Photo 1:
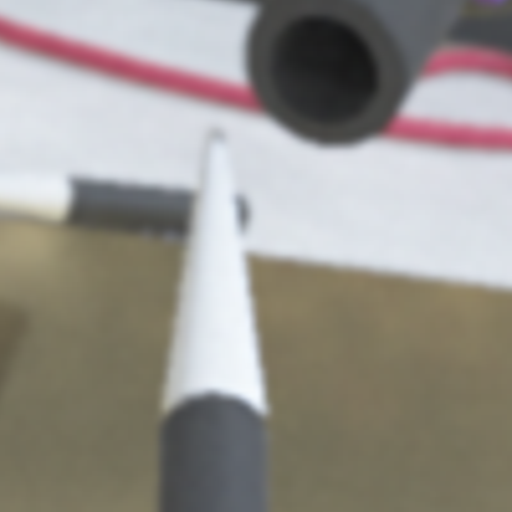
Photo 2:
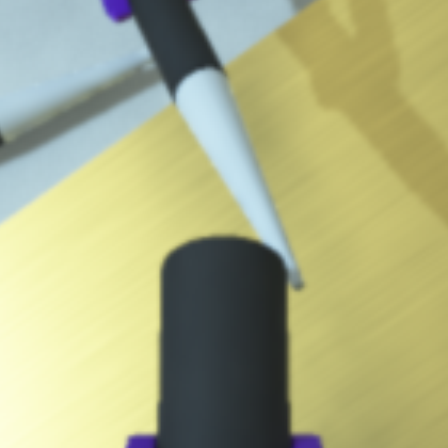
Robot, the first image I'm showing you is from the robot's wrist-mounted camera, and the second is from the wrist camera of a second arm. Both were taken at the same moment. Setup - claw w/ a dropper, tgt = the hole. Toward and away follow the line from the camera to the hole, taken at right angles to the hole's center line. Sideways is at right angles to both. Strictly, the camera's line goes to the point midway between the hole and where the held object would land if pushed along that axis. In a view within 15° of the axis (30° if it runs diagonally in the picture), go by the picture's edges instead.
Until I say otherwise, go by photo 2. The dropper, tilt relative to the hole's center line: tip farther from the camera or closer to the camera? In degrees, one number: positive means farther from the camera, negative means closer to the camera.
-7
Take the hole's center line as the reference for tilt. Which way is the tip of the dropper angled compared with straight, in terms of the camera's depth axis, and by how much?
Toward the camera, 7°
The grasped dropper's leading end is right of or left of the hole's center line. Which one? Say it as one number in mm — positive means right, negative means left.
9.7
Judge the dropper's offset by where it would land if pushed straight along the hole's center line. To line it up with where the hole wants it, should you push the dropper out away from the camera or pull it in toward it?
Pull in
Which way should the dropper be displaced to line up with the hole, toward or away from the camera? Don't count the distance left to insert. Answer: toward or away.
toward
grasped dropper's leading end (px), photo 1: (215, 134)
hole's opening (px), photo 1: (323, 71)
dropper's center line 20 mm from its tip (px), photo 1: (214, 276)
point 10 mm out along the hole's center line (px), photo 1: (287, 125)
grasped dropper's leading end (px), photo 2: (299, 287)
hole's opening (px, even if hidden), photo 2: (224, 268)
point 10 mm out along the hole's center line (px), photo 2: (224, 200)
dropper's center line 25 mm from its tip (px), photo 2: (233, 155)
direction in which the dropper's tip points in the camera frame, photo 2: [0.35, 0.83, -0.43]
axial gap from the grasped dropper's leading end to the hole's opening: 1.6 mm
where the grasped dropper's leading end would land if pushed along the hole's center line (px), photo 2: (299, 297)
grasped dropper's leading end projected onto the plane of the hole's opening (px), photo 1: (221, 125)
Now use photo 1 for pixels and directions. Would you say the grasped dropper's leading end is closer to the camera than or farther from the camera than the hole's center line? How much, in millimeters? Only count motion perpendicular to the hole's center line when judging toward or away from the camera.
11.4 mm farther
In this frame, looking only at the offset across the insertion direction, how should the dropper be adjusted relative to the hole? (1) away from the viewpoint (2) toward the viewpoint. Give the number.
2
